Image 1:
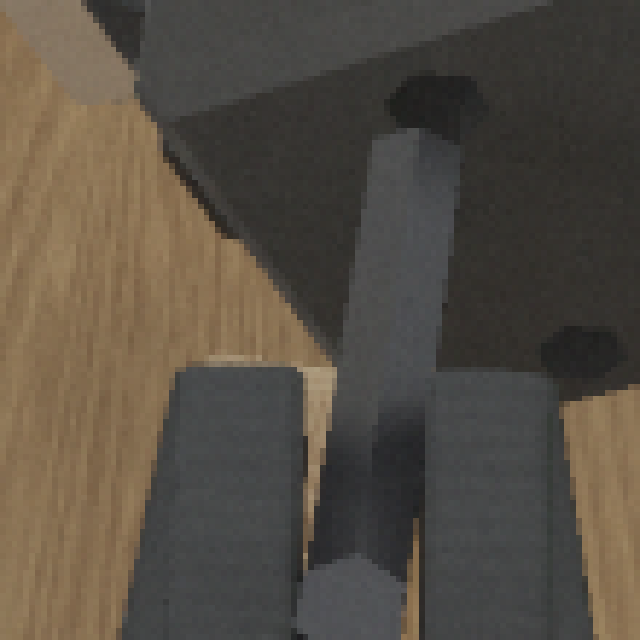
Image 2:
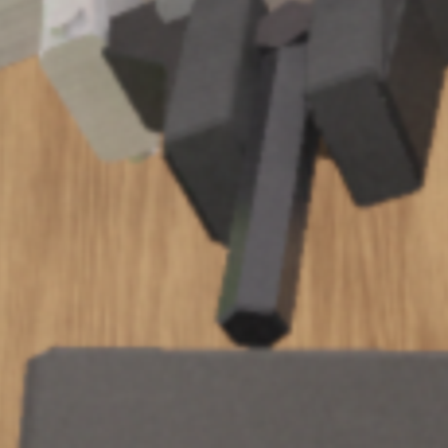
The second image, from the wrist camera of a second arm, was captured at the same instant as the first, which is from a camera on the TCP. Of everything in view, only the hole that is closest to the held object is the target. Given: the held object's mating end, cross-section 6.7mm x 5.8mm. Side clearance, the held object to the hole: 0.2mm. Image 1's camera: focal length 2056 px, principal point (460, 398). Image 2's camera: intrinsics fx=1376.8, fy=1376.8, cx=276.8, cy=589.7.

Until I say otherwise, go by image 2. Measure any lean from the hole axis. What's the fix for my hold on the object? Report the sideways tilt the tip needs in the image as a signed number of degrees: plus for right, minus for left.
7°
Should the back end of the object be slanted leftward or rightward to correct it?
It should be slanted leftward.
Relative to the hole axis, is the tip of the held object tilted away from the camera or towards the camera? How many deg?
2° towards
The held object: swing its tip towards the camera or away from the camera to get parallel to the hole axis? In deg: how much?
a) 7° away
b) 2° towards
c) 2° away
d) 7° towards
c
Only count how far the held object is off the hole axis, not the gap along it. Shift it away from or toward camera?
Away
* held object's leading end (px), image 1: (417, 155)
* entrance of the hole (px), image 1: (438, 109)
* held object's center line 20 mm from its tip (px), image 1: (381, 412)
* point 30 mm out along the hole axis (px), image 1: (434, 471)
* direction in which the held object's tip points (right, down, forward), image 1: [0.10, -0.84, 0.54]
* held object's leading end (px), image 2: (252, 330)
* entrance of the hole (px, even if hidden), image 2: (242, 388)
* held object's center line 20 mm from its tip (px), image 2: (280, 160)
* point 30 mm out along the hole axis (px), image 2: (244, 122)
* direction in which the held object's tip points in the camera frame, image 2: [-0.12, 0.88, -0.46]
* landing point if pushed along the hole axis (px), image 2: (252, 380)
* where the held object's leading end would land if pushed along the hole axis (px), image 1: (418, 100)
